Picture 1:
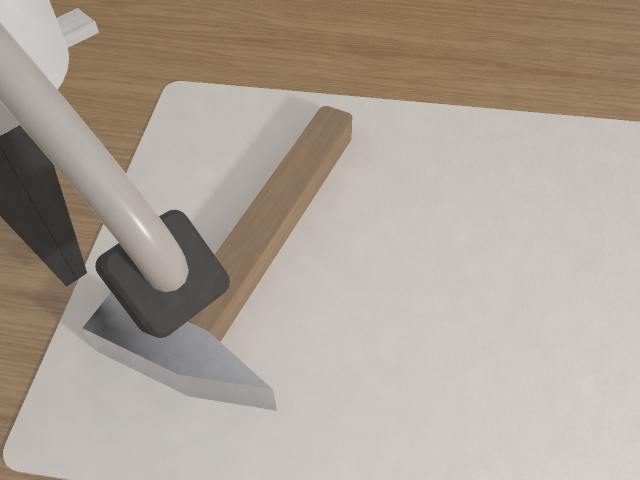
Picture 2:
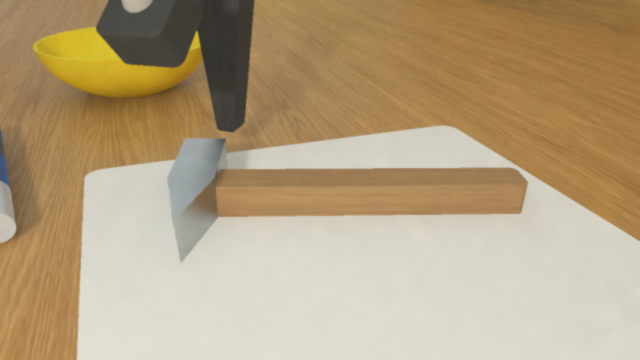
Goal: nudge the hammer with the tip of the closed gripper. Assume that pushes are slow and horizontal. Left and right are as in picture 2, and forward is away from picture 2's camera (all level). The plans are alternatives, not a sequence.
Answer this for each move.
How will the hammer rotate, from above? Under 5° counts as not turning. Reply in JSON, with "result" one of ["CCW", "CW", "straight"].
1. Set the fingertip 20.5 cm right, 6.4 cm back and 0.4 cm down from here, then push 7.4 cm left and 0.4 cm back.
{"result": "straight"}
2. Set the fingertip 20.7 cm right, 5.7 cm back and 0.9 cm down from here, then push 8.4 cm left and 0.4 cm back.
{"result": "straight"}
